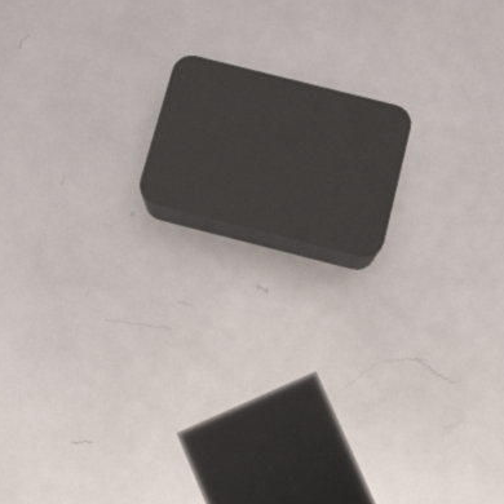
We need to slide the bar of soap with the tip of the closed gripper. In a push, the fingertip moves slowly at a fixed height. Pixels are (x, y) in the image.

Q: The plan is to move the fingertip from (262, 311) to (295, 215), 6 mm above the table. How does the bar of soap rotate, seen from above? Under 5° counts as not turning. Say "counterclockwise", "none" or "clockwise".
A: counterclockwise
